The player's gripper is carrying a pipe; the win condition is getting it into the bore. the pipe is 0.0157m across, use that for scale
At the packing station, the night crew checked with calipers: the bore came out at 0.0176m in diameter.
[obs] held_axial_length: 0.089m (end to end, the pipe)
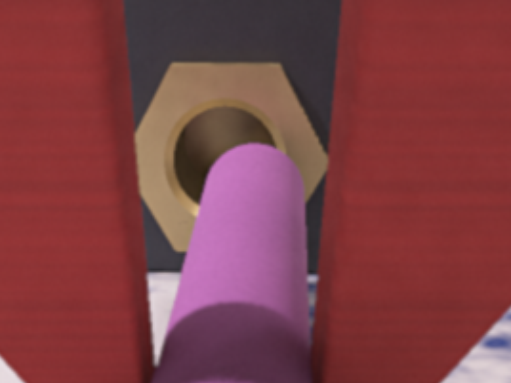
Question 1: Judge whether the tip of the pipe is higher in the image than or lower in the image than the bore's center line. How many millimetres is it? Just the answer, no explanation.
Lower, 3 mm
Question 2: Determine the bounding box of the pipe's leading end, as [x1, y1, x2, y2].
[205, 144, 304, 241]
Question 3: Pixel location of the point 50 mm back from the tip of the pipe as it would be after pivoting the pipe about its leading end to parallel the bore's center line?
[247, 300]
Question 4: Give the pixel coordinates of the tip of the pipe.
[254, 194]
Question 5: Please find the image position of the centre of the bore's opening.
[225, 163]
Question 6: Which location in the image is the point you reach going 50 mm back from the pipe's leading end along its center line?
[238, 333]
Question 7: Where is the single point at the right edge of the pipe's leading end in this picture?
[304, 195]
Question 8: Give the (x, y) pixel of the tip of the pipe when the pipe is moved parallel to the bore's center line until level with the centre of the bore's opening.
[255, 181]
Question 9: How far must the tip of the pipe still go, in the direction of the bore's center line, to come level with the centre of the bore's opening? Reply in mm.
Hard to tell from nearly end-on: probably 0 to 13 mm. A side view would settle it.
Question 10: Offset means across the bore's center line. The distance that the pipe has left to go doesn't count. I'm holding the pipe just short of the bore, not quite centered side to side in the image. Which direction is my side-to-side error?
Rightward.
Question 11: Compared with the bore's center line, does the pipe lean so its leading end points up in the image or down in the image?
Up
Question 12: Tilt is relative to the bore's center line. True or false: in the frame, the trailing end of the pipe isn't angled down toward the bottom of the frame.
False
